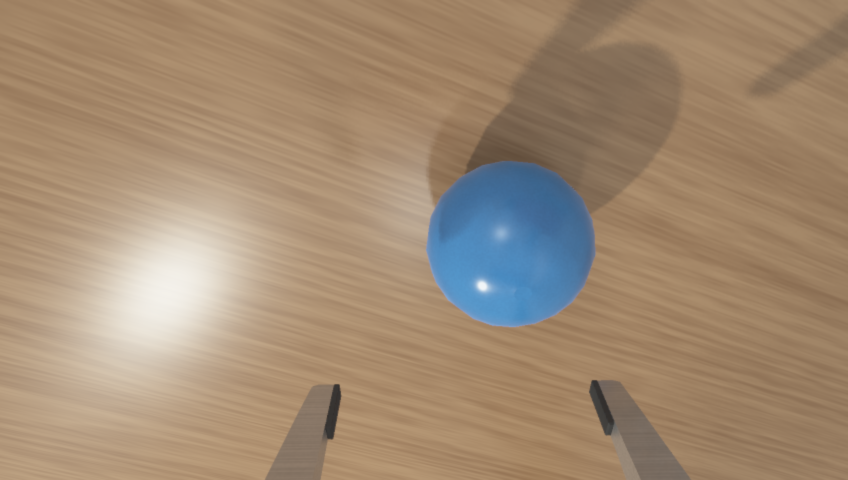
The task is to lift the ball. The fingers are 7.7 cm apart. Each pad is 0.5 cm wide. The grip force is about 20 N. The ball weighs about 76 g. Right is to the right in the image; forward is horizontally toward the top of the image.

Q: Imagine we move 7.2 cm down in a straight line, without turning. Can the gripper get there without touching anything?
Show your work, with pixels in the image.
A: Path of the gripper's tip: [464, 387] to [452, 259]
Height above the table: 8.3 cm to 1.1 cm
After 3.4 cm, a finger hits the ball at [563, 308].
Answer: No
